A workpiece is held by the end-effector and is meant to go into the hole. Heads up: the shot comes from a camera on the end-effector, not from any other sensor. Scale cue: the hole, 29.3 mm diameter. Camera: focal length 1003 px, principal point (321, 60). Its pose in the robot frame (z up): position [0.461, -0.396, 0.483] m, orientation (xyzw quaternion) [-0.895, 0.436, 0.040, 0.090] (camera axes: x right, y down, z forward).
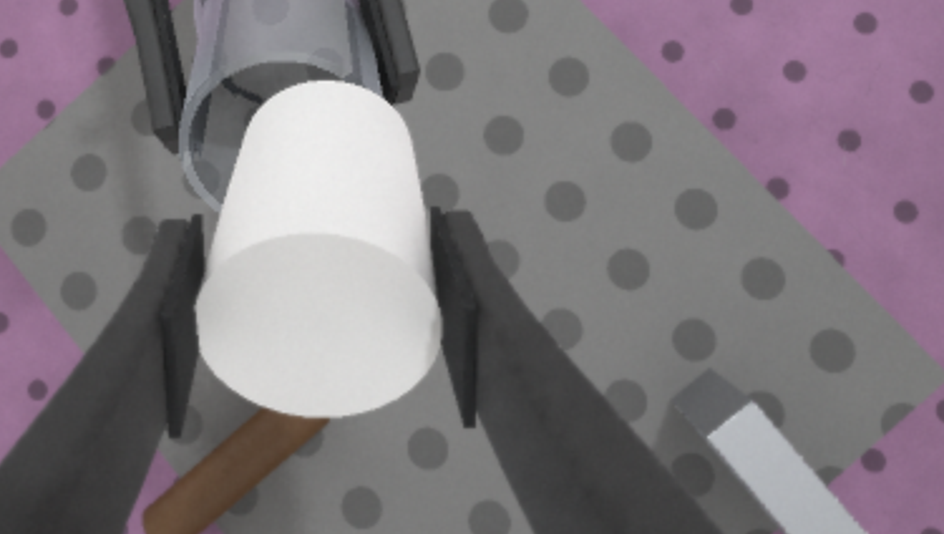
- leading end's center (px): (327, 153)
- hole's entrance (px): (283, 146)
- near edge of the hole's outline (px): (281, 61)
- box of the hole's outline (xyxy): [188, 61, 377, 223]
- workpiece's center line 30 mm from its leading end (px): (319, 286)
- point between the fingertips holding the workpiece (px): (317, 260)
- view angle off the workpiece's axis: 35°
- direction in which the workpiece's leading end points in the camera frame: [0.04, -0.49, 0.87]
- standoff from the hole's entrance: 1 mm
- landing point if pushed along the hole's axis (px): (327, 149)
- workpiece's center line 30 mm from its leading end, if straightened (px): (334, 275)

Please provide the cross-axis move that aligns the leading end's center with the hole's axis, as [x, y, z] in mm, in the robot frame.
[-3.8, 5.5, 1.5]

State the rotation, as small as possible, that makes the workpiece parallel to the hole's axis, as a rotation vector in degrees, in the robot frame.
[0, 4, 2]

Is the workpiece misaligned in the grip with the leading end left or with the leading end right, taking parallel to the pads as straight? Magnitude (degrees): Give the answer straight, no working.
right, 4°

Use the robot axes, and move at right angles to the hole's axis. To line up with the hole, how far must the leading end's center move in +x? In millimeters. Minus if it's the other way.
-4

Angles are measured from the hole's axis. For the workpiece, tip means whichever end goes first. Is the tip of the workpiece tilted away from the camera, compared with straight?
No

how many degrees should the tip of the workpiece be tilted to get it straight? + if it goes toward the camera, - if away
-3°

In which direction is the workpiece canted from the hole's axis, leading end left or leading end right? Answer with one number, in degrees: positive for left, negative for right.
-3

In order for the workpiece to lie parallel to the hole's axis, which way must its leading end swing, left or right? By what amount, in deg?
left, 3°

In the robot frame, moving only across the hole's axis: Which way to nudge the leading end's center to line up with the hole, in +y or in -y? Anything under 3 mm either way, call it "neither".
+y

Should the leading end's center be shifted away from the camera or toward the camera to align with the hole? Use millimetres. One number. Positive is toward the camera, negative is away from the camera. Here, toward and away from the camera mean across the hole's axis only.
1

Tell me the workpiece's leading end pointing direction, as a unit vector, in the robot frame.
[0.42, 0.44, -0.80]
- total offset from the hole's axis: 7 mm
